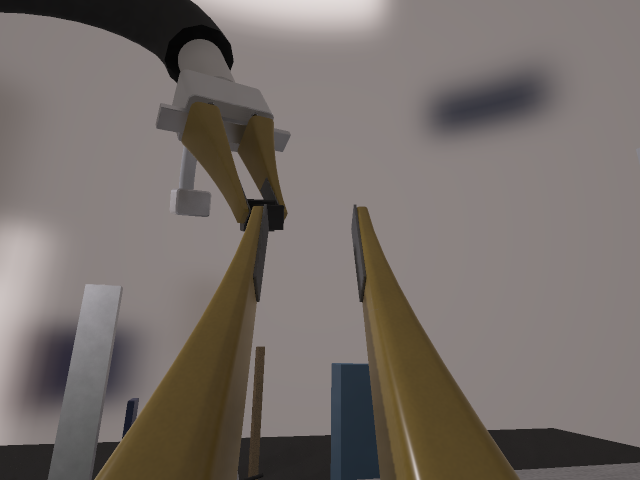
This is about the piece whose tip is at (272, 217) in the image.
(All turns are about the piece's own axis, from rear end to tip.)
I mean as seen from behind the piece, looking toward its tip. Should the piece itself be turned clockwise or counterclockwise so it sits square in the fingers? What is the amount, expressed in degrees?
Counterclockwise, 3°
